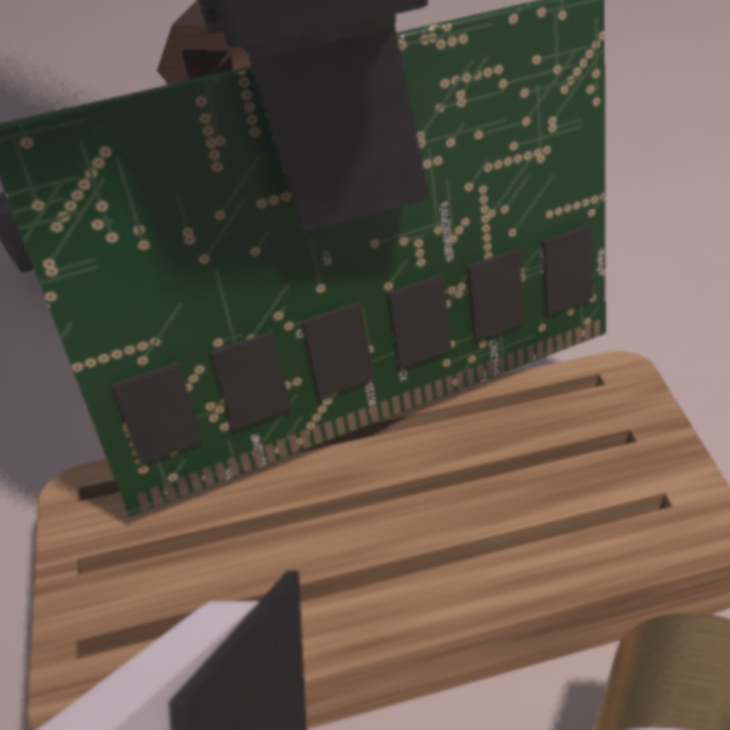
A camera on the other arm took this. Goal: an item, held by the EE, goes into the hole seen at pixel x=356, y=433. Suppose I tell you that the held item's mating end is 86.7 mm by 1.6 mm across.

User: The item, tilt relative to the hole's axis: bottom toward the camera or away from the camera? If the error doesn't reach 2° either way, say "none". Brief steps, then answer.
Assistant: If it were straight, the item would be seen about 51° from end-on
It's seen about 50° from end-on
Its rear end leans 51 - 50 = 1° toward the camera, so its bottom points away from the camera
Answer: none
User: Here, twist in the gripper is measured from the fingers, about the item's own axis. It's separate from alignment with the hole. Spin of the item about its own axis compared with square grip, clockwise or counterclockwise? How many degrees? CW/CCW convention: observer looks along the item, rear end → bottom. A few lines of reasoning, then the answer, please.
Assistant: Across its bottom, its midline runs from [141, 509] to [594, 335]
Square in the fingers, that would run from [132, 474] to [615, 362]
So it's rolled about 12° counterclockwise
Answer: Counterclockwise, 12°
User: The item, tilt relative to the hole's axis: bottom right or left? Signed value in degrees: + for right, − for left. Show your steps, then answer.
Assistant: Bottom at [388, 414]
30 mm back along its center line: [364, 266]
If it were straight, that would be at [364, 265]
The difference has a component of 0.0 px right
At about 6.67 px/mm, that's 0.0 / 6.67 = 0.0 mm
Its rear end leans asin(0.0 / 30) = 0° that way
Answer: 0
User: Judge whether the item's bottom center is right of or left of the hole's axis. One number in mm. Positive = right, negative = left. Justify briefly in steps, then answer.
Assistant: Bottom at [388, 414], hole at [356, 433]
Gap along the axis ≈ 2.6 mm
Pushed straight in, it lands at [390, 426]
Its miss has a component of 34.9 px right
Scale that way ≈ 6.0 px/mm
Offset = 34.9 / 6.0 = 5.8 mm
Answer: 5.8
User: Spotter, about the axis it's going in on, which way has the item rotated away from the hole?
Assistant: Counterclockwise
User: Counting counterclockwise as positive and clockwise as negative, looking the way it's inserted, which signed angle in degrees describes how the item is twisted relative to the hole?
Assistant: 14°
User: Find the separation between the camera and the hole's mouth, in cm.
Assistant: 20.0 cm
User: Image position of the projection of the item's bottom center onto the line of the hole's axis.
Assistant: [354, 421]
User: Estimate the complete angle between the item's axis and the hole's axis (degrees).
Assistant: 0°
